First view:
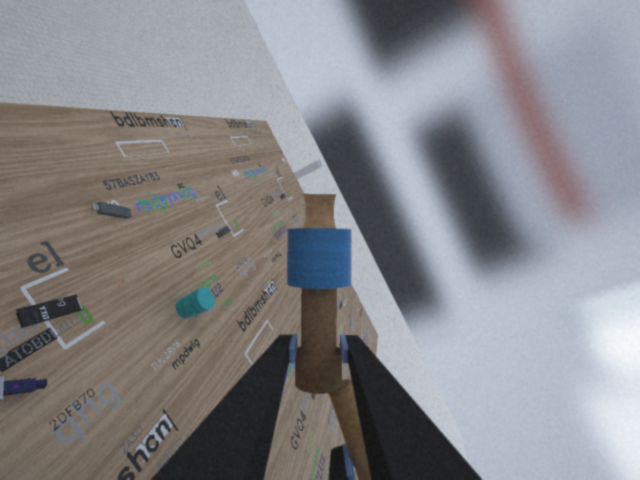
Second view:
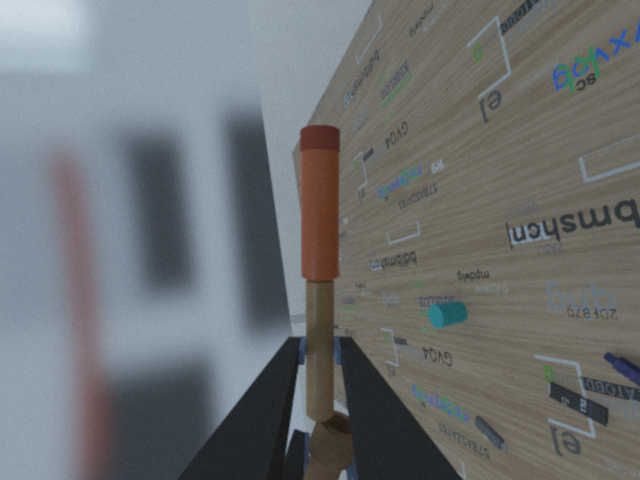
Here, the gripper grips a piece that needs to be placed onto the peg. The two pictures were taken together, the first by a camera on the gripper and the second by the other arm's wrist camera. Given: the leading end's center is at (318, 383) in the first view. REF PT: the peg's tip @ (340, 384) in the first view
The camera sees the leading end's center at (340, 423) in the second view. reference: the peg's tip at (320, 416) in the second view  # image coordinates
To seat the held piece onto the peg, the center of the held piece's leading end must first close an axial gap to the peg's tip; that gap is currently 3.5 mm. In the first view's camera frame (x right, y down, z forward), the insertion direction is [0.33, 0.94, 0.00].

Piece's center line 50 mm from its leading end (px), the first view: (319, 269)
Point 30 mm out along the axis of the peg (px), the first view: (317, 319)
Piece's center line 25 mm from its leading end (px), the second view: (321, 474)
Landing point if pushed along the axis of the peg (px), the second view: (340, 416)
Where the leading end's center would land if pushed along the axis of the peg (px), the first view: (321, 391)
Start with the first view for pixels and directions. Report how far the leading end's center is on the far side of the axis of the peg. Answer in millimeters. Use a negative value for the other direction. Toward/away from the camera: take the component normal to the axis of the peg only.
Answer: +1.1
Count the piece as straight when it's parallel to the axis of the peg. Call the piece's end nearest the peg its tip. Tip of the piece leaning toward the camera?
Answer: No
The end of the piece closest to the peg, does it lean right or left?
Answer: It leans left.
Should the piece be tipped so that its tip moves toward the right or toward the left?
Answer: Its tip should move toward the right.
